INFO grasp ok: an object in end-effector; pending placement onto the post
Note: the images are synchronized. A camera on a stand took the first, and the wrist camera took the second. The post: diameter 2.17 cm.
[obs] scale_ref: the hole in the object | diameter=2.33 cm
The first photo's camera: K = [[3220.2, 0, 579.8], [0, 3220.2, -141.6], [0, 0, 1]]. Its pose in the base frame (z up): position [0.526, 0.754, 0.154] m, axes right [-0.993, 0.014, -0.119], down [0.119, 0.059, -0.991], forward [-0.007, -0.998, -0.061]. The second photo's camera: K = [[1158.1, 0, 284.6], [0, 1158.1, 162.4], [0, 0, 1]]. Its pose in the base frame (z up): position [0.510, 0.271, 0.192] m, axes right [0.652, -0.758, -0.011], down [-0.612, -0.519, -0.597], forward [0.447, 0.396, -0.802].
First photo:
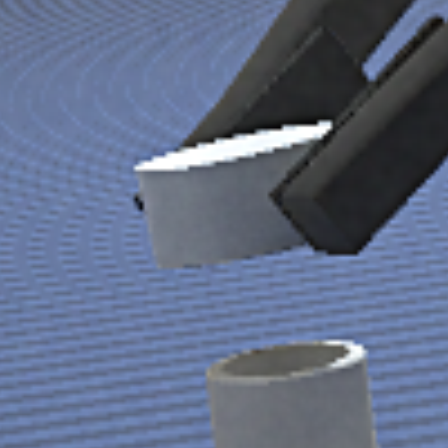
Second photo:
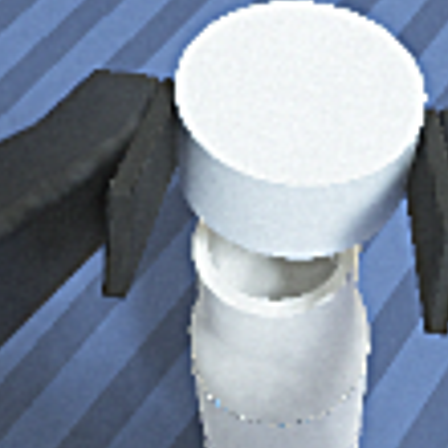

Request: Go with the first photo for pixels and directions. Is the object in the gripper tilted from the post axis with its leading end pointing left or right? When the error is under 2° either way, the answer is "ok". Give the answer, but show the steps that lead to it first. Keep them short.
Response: Leading end at x=256, y=244
10 mm back along its center line: x=241, y=172
If it were straight, that would be at x=247, y=171
The difference has a component of 5.8 px left
At about 7.49 px/mm, that's 5.8 / 7.49 = 0.8 mm
Its upper end leans asin(0.8 / 10) = 5° that way, so its leading end points right
Answer: right
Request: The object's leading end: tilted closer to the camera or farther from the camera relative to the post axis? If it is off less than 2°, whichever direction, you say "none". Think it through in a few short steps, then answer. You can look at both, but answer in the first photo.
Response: If it were straight, the object would be seen about 80° from end-on
It's seen about 83° from end-on
Its upper end leans 83 - 80 = 3° farther from the camera, so its leading end points closer to the camera
Answer: closer
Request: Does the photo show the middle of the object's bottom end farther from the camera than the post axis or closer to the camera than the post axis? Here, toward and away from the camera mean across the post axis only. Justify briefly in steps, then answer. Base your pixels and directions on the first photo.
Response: The first photo: leading end at x=256, y=244, post at x=285, y=359
The second photo: leading end at x=292, y=163, post at x=276, y=240
Let g be the gap along the axis, d the offset away from the first photo's camera, and s the offset to the right in the first photo
s ≈ -1.8 mm
In the first photo it looks 15.7 mm out along the axis: 0.98 g + 0.2 d = 15.7
In the second photo it looks 2.2 mm across the axis (right is positive): 0.8 d - 0.59 s = 2.2
Solving: g = 15.7 mm, d = 1.4 mm
Answer: farther
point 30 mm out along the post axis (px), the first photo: x=257, y=139
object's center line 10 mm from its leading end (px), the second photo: x=298, y=108
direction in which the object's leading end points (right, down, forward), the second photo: [-0.07, 0.63, 0.78]
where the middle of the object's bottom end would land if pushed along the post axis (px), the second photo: x=293, y=236
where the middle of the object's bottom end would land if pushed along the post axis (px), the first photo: x=271, y=359
